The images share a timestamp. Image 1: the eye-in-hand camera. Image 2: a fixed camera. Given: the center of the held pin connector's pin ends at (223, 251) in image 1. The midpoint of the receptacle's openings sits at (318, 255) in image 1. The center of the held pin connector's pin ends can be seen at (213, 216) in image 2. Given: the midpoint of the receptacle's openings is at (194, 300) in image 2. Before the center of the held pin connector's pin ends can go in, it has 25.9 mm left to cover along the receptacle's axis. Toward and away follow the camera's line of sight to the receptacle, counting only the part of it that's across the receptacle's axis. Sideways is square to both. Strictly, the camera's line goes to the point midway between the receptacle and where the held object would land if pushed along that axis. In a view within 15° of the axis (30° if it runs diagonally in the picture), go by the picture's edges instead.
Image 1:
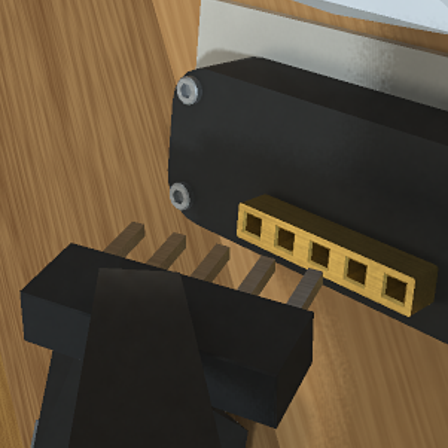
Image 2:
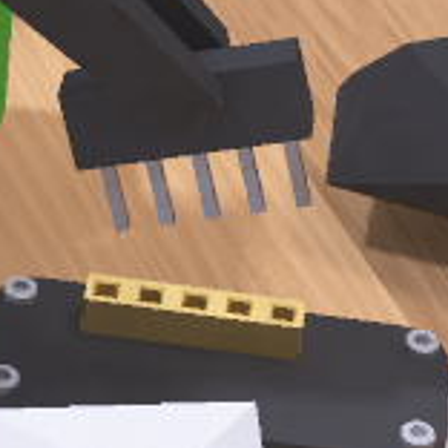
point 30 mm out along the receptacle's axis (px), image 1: (209, 306)
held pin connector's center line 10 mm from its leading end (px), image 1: (197, 283)
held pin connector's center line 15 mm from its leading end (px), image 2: (195, 139)
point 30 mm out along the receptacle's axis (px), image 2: (210, 168)
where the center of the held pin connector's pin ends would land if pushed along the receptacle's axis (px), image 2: (199, 330)
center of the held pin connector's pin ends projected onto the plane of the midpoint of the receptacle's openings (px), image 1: (316, 212)
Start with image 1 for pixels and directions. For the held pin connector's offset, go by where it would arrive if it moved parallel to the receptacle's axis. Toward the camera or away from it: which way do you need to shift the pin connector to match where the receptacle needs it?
Away
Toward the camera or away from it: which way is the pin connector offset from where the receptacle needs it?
Toward
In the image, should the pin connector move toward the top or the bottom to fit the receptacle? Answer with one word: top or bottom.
bottom
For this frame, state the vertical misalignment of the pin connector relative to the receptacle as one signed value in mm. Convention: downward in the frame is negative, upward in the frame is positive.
+7.2 mm
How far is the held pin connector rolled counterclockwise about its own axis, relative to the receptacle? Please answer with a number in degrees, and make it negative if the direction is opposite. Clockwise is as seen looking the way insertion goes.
-0.1
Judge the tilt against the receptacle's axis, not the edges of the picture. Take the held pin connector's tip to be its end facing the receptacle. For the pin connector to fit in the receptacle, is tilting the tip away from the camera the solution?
No
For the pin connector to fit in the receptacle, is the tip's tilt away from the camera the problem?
Yes
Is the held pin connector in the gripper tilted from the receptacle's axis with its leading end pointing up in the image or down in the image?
up
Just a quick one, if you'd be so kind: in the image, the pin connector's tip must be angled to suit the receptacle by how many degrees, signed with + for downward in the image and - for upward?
+18.3°
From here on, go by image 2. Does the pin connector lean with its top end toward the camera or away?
away
